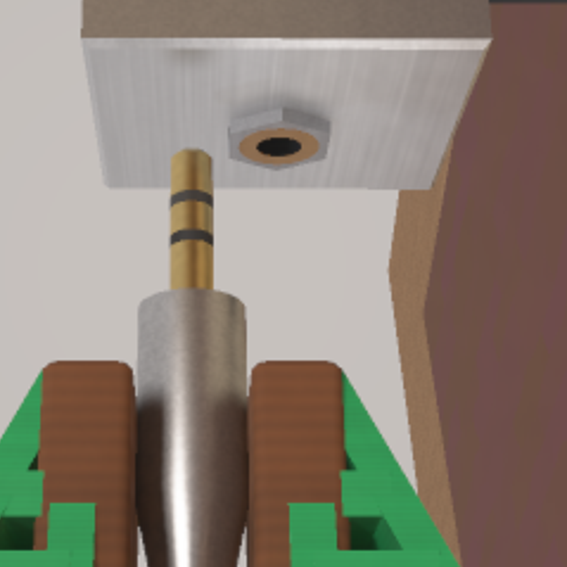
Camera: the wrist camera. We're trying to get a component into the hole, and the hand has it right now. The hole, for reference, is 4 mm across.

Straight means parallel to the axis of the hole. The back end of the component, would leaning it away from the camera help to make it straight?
Yes

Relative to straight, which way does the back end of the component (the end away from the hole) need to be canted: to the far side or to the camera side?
Far side

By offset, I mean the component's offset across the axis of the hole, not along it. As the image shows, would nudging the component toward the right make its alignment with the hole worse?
No

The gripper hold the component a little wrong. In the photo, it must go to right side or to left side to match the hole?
Right side

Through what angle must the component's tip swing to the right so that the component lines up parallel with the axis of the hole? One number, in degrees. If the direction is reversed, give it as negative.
+1

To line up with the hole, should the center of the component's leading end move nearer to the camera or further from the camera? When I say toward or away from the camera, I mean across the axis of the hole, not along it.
further

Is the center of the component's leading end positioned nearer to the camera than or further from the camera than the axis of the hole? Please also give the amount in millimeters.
6 mm nearer

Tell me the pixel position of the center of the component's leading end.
[191, 155]

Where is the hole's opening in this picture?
[279, 146]

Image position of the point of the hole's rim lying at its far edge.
[278, 156]

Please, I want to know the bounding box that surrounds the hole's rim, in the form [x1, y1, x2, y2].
[256, 136, 301, 156]

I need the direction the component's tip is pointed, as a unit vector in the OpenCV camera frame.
[0.00, -0.90, 0.43]

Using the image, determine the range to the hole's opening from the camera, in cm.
12.0 cm

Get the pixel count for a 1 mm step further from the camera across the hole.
5.0

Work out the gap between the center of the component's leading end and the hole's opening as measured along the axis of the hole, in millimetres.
4

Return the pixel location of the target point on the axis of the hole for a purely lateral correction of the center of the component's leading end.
[279, 184]

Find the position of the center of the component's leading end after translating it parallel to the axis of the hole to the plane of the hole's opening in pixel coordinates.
[191, 116]
